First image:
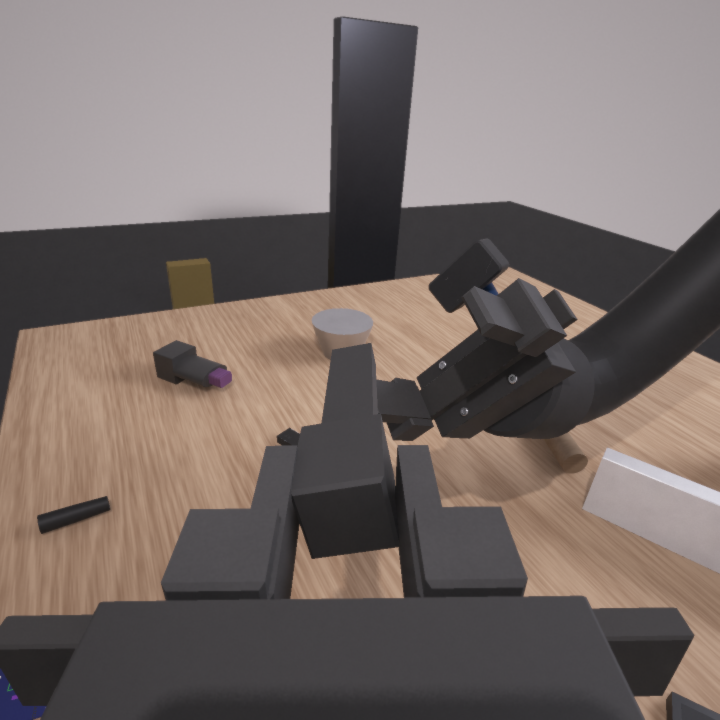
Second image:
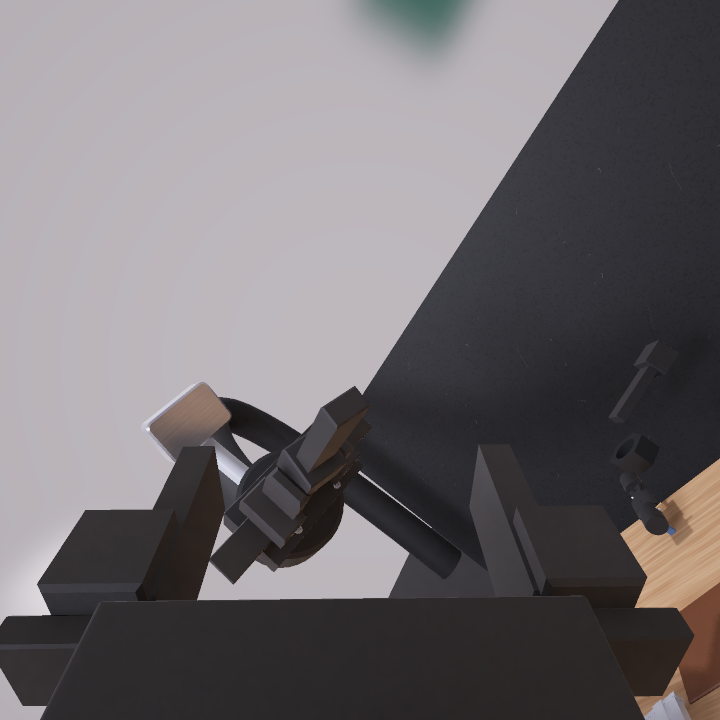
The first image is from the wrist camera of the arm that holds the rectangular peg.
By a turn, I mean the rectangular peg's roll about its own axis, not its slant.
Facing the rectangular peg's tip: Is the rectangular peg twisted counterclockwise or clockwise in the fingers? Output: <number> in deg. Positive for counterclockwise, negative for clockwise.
-12
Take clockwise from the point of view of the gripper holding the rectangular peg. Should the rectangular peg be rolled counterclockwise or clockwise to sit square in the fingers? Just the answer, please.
clockwise
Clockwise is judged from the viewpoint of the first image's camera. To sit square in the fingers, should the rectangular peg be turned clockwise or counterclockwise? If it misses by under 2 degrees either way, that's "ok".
clockwise
